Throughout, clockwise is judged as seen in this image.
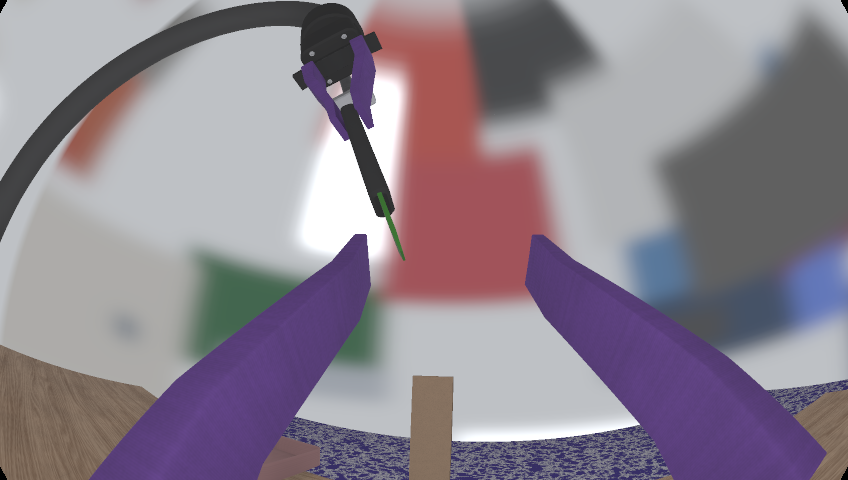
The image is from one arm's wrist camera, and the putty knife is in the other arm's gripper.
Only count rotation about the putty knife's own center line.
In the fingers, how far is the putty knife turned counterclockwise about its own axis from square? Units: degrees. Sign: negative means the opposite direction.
-12
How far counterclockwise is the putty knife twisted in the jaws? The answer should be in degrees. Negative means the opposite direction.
-12
